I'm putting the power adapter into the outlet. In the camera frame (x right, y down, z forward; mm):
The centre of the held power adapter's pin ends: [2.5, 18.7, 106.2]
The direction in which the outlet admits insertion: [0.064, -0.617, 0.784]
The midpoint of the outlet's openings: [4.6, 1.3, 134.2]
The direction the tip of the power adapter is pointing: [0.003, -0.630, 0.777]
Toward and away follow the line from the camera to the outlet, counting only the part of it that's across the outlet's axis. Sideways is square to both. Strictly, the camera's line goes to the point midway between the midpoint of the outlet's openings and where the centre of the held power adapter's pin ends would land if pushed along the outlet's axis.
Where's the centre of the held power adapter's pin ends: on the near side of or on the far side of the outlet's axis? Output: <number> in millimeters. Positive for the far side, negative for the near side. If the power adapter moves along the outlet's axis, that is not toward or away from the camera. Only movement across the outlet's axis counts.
-3.6

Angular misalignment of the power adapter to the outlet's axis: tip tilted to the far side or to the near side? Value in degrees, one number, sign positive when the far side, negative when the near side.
-1

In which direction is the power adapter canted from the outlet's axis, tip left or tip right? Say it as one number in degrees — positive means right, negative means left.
-4
